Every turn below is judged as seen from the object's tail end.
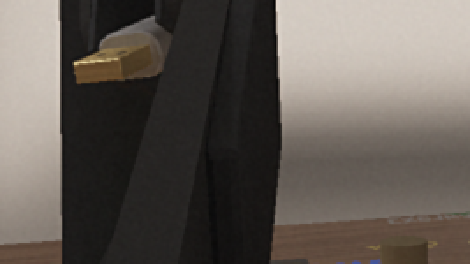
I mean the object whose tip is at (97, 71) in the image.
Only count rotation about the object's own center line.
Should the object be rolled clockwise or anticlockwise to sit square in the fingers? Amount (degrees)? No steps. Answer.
15 deg clockwise
